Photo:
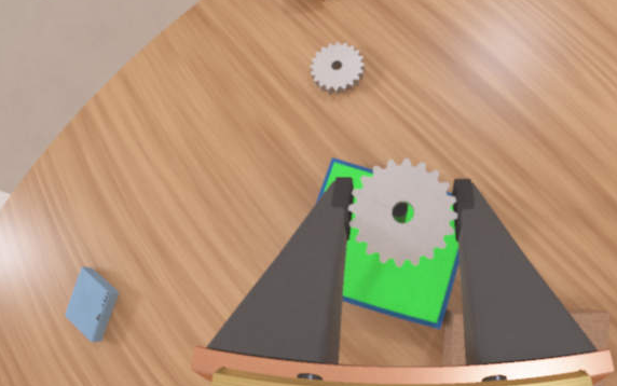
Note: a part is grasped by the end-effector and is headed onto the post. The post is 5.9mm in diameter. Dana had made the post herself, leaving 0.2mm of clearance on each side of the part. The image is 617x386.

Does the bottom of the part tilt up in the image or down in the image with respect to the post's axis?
Up
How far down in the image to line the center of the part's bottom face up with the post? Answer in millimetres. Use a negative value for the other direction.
-2
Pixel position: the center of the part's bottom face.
[402, 213]
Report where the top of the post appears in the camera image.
[398, 207]
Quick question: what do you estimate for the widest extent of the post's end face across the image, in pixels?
20
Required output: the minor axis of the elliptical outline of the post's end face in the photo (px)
19
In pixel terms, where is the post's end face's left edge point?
[388, 207]
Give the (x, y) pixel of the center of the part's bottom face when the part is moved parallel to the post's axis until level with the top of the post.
[402, 215]
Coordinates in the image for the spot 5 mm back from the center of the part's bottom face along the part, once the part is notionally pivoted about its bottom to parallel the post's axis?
[403, 211]
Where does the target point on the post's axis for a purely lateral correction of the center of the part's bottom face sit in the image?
[398, 205]
